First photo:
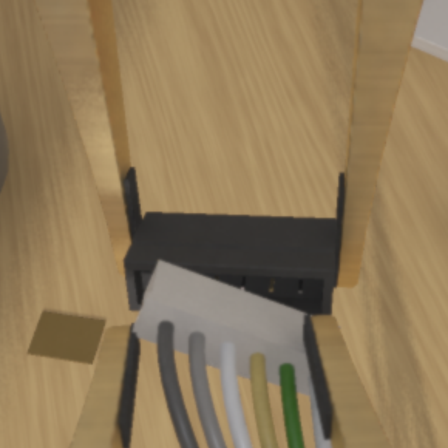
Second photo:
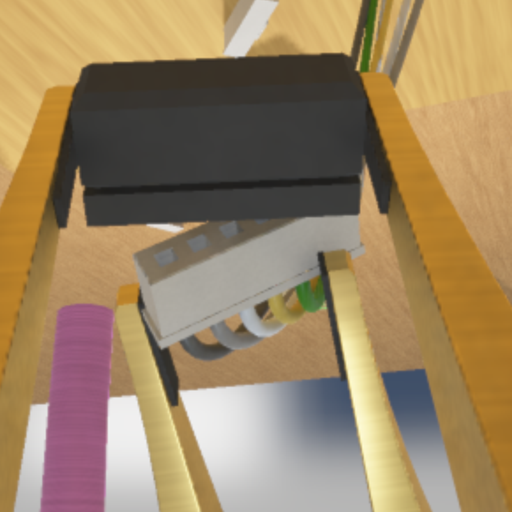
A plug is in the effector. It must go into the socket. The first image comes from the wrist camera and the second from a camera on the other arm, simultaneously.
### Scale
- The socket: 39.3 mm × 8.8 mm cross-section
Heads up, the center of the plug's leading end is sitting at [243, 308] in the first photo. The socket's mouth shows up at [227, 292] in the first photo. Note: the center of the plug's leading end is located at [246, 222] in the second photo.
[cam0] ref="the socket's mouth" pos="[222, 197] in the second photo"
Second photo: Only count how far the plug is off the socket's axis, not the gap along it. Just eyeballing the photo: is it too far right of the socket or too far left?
It's too far right.

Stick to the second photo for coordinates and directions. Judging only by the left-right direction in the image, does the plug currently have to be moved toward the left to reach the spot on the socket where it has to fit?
Yes

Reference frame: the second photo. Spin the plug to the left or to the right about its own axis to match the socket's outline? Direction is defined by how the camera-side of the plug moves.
Left

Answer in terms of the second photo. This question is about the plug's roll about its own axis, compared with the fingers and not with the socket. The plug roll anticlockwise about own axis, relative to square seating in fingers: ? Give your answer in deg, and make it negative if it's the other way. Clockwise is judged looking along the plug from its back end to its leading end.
-24.8
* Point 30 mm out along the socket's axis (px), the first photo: [205, 389]
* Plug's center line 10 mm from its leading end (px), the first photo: [242, 339]
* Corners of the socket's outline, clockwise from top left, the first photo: [133, 269], [323, 278], [321, 314], [137, 304]
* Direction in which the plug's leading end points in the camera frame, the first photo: [0.04, -0.56, 0.83]
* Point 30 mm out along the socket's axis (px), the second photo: [228, 326]
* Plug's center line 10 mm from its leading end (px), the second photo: [253, 266]
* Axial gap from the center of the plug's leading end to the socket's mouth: 0.006 m
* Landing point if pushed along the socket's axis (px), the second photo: [246, 196]
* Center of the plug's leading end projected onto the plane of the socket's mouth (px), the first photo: [246, 293]
